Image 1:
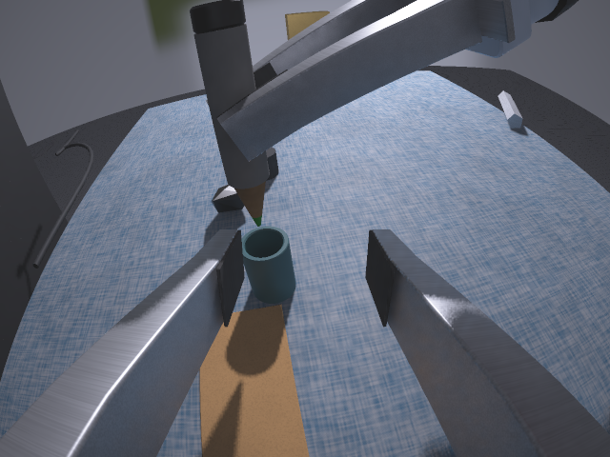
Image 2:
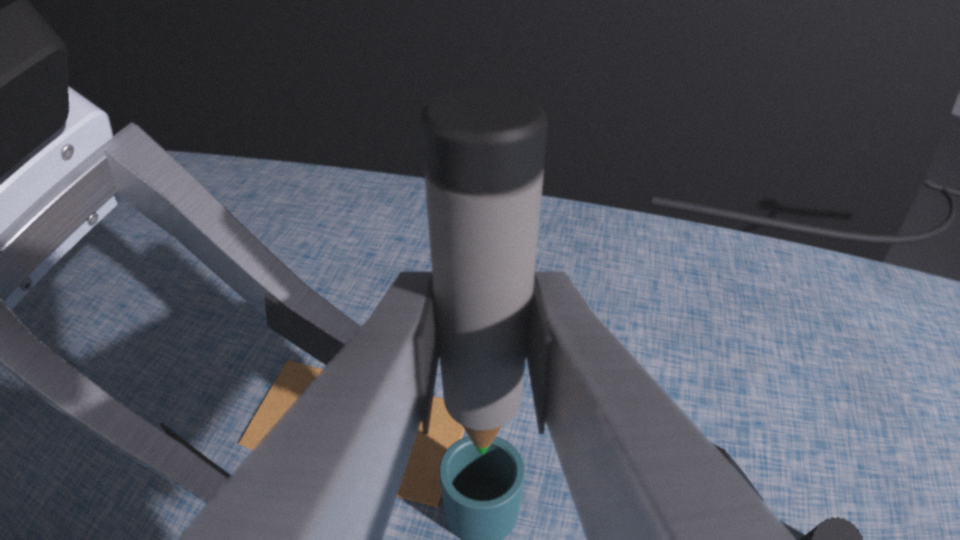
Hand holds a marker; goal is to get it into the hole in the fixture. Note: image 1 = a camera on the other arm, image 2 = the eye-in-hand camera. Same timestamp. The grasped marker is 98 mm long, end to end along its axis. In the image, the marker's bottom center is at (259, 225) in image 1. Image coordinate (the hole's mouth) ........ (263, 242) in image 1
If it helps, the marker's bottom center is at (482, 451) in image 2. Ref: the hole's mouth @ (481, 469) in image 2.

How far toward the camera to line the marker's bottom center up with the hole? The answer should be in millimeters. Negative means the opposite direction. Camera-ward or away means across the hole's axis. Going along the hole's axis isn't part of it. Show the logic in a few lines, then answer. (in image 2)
Image 2: bottom at (482, 451), hole at (481, 469)
Image 1: bottom at (259, 225), hole at (263, 242)
Let g be the gap along the axis, d the offset away from image 2's camera, and s the offset to the right in image 2
s ≈ 0.0 mm
In image 2 it looks 5.2 mm out along the axis: 0.45 g + 0.9 d = 5.2
In image 1 it looks 8.3 mm out along the axis: 0.74 g - 0.11 d + 0.67 s = 8.3
Solving: g = 11.2 mm, d = 0.2 mm
So: 0.2
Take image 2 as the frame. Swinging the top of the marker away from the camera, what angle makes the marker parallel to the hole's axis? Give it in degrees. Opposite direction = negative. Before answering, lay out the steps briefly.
If it were straight, the marker would be seen about 28° from end-on
It's seen about 28° from end-on
Its top leans 28 - 28 = 0°
So: 0
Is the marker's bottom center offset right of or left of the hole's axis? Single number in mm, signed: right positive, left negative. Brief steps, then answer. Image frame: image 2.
Bottom at (482, 451), hole at (481, 469)
Gap along the axis ≈ 11.2 mm
Pushed straight in, it lands at (481, 469)
Its miss has a component of 0.0 px right
Scale that way ≈ 3.43 px/mm
Offset = 0.0 / 3.43 = 0.0 mm
So: 0.0
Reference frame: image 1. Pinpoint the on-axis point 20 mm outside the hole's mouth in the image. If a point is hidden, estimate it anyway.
(255, 210)
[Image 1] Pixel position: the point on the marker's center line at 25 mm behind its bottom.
(249, 180)
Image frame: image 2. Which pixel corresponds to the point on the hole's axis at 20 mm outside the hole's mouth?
(482, 435)
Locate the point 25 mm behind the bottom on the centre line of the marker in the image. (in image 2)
(482, 401)
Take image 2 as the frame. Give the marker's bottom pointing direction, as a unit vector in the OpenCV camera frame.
[0.00, 0.74, 0.67]
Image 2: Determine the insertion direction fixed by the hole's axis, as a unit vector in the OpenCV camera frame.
[0.00, 0.75, 0.66]
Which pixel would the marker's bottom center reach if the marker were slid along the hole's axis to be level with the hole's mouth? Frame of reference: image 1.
(263, 242)
